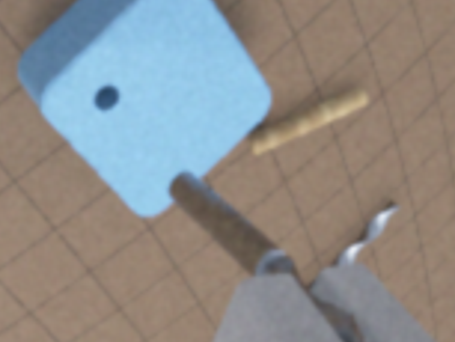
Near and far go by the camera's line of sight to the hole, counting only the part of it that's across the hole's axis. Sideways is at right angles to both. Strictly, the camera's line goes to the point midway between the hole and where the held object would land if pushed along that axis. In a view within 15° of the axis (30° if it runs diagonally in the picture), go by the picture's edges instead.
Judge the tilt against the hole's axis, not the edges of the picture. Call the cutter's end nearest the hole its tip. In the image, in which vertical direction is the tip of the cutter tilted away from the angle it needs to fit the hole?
Down
